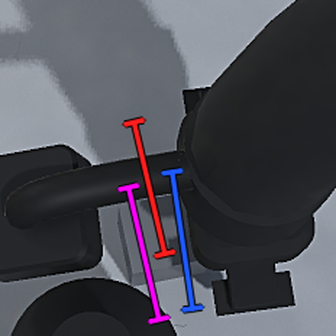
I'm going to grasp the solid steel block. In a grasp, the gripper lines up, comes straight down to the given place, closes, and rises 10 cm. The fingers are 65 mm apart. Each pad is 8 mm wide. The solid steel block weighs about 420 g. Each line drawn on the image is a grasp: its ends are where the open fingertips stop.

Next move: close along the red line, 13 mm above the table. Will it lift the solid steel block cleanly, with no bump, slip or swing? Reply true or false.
false
